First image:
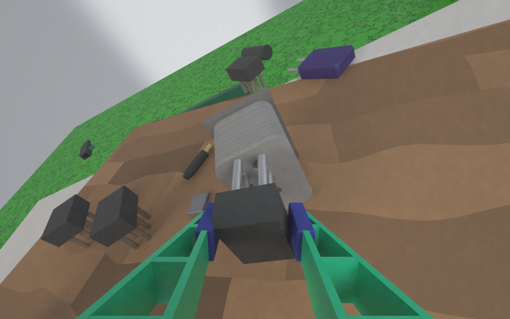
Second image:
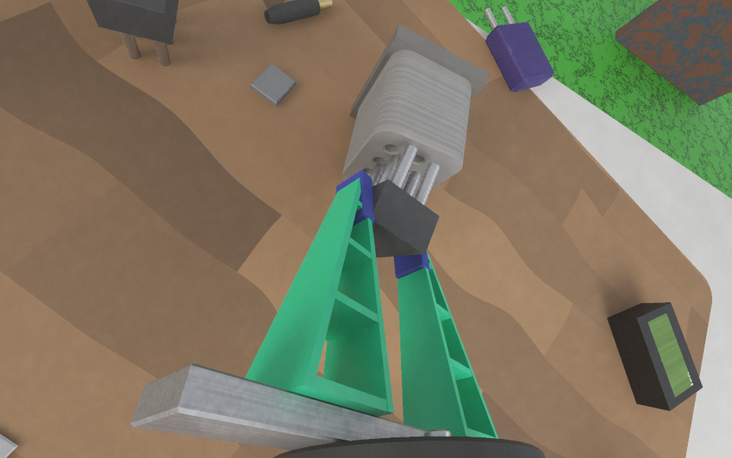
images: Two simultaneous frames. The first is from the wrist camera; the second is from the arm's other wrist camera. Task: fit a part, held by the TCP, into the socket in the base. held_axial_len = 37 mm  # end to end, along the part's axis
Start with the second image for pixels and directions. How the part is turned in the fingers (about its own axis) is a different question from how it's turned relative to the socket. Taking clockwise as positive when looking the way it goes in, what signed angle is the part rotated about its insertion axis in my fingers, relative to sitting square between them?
-17°

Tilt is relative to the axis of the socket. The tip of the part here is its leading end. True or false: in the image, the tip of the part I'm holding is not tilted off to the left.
True

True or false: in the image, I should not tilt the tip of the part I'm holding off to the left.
False

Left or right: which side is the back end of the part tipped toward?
Left

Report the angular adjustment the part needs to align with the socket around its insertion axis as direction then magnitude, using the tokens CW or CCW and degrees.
CCW 8

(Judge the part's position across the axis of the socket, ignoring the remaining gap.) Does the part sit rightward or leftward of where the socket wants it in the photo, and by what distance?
Rightward, 6.0 mm

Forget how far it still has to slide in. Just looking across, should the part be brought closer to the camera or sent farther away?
farther away
